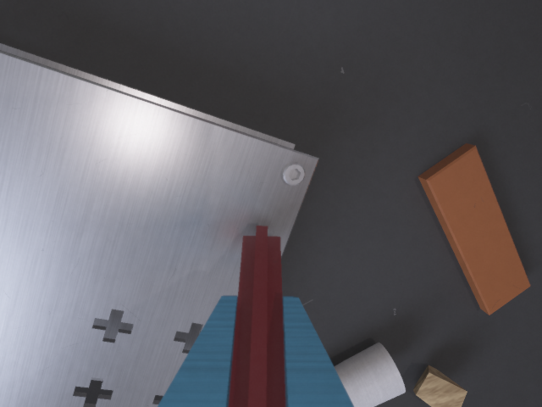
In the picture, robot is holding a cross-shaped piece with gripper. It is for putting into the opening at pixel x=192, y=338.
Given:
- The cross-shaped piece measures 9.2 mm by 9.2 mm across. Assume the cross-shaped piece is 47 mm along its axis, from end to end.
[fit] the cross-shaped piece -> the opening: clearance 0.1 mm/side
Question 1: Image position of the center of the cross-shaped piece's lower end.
x=261, y=240
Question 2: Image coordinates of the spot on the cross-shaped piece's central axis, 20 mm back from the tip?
x=259, y=303
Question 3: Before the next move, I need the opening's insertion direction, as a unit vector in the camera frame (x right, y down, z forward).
[-0.24, -0.29, 0.93]
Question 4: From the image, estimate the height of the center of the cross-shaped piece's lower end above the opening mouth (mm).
4.0 mm
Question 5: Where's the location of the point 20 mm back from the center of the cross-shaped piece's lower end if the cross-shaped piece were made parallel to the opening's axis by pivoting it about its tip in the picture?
x=282, y=278
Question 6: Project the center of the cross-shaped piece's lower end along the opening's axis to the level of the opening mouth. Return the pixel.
x=258, y=234
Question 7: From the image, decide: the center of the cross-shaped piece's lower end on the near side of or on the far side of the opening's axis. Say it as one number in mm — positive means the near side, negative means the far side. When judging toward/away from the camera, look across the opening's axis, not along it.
24.5
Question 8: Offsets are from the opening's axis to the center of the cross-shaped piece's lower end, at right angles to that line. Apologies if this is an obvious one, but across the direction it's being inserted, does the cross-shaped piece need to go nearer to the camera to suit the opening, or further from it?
further
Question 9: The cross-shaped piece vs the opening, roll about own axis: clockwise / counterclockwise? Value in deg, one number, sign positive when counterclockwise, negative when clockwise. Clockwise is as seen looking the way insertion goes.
20
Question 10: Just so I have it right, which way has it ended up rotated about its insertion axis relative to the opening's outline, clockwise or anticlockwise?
Anticlockwise
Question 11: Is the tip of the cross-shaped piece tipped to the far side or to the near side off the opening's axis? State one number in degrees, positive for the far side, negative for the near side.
-16
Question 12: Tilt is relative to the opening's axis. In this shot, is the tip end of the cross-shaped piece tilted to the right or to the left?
It's tilted to the right.
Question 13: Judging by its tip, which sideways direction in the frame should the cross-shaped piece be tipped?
Left
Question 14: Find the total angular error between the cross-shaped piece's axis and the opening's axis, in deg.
22°
